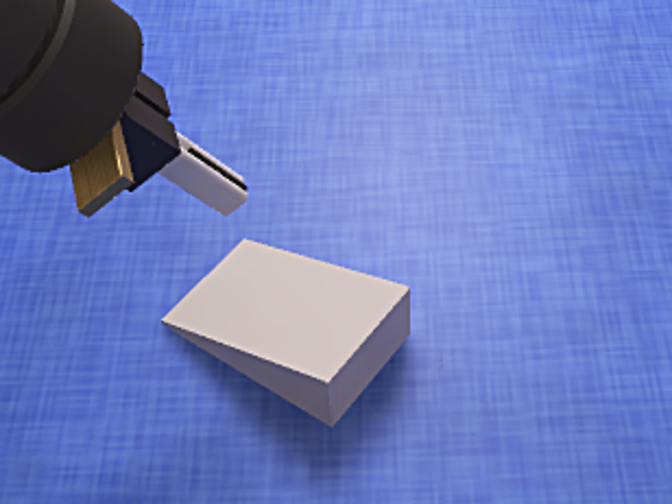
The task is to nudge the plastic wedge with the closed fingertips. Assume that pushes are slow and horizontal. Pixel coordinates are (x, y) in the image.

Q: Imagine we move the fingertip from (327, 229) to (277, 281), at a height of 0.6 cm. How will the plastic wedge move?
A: It slides, and turns counterclockwise by about 20° (seen from above).
